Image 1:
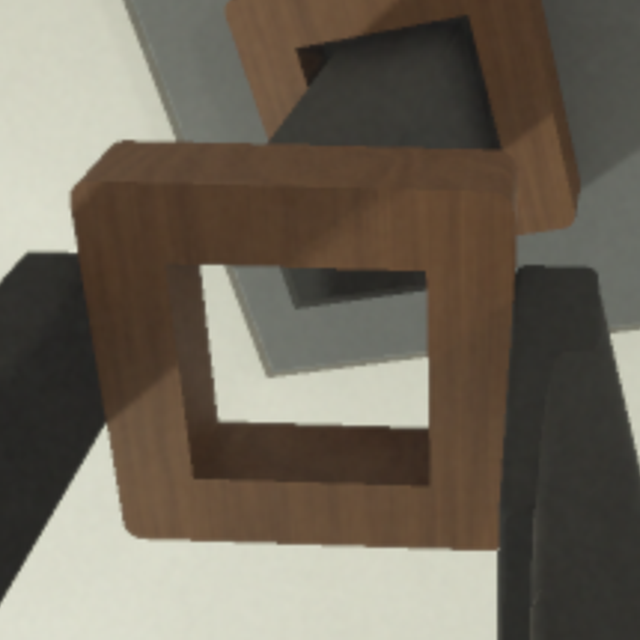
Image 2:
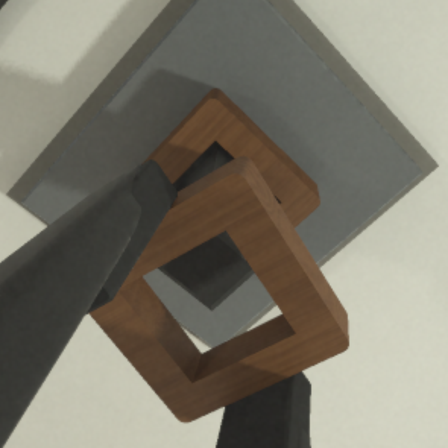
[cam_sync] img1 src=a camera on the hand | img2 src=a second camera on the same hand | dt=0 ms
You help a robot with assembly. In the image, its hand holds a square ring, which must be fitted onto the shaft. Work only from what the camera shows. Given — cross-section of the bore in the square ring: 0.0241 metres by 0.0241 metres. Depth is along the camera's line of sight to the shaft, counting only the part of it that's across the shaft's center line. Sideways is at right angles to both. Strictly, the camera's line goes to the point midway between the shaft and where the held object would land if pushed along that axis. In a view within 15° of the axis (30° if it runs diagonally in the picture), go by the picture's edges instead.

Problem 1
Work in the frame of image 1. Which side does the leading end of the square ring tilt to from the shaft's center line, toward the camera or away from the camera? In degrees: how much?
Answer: Away, 4.8°

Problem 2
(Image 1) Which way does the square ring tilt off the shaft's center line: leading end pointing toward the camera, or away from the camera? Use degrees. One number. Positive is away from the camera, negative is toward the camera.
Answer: 4.8

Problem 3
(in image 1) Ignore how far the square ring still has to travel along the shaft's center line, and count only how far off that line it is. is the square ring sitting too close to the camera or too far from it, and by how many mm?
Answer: too far from the camera, 3 mm

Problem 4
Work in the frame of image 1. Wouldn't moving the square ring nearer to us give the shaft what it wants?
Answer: Yes

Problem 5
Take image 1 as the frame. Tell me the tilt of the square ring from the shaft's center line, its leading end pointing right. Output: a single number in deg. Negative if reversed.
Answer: -3.5

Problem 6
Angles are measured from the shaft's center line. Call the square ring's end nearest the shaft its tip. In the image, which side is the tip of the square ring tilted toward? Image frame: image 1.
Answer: Left

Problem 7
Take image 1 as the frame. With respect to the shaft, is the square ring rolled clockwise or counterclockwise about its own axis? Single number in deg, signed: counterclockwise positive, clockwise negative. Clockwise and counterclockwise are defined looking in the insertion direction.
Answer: -13.6
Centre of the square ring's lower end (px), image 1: (322, 326)
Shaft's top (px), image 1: (340, 238)
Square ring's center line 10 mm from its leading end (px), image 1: (305, 375)
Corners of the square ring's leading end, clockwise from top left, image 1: (104, 138), (518, 149), (511, 490), (154, 478)
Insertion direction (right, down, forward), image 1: [0.13, -0.52, 0.84]
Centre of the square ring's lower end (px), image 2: (216, 285)
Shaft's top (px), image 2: (208, 267)
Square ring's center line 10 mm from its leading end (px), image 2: (208, 309)
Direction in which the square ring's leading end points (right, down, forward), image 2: [0.04, -0.48, 0.87]
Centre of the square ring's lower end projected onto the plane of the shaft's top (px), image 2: (220, 256)
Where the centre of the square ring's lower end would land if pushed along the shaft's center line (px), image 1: (350, 269)

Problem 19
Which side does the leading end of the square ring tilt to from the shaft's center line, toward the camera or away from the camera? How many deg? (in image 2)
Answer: Away, 2.2°

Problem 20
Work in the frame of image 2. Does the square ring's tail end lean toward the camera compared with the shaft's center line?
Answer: Yes
